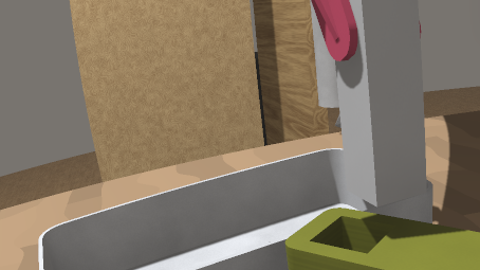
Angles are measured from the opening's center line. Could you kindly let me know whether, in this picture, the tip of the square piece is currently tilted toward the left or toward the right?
The tip is tilted toward the right.

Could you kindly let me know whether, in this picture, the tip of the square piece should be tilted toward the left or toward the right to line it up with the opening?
The tip should be tilted toward the left.

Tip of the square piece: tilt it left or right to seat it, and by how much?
Left by 2°

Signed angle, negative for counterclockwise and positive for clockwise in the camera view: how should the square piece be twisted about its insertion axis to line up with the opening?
-32°

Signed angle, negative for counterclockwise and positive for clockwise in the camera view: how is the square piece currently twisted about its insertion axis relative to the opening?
32°

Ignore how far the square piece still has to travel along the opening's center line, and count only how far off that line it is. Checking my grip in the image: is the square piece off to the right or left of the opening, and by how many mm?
Right, 14 mm

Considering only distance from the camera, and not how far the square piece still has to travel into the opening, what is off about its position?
It is too far from the camera

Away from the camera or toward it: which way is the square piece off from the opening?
away
